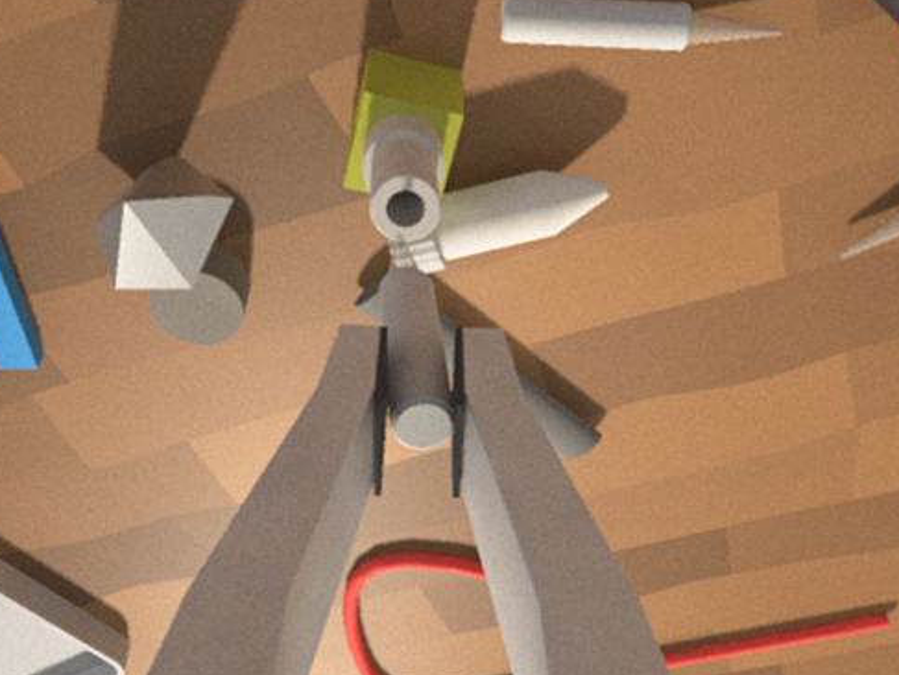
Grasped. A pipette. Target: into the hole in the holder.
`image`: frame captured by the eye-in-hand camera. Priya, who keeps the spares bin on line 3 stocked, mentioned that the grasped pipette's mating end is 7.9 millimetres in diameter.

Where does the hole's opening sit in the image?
(405, 209)
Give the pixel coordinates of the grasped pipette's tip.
(399, 236)
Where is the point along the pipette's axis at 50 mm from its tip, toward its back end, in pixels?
(415, 361)
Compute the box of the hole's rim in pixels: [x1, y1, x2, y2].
[385, 190, 425, 227]
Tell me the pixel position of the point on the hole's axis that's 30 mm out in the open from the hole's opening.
(408, 268)
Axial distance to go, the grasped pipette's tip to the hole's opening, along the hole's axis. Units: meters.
0.0022 m
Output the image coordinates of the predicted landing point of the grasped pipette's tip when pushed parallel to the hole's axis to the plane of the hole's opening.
(399, 232)
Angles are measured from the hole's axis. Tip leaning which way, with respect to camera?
Toward the camera.
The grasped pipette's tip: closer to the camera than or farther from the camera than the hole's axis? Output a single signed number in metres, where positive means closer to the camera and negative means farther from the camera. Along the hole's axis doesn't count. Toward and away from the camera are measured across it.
-0.0054
